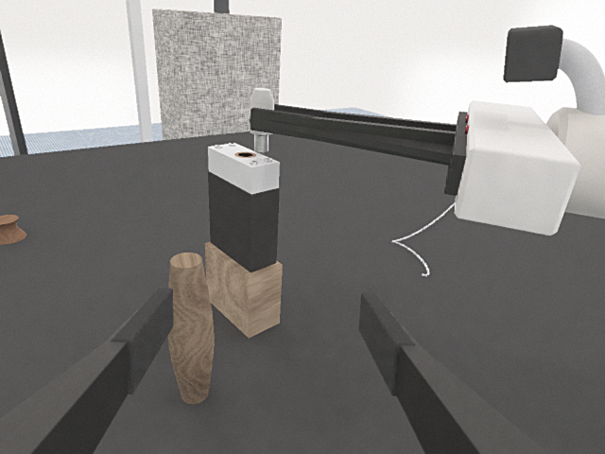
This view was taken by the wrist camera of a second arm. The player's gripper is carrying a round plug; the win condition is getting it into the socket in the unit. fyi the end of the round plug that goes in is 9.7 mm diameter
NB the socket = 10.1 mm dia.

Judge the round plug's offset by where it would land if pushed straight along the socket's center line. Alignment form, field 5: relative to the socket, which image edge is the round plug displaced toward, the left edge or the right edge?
Right edge
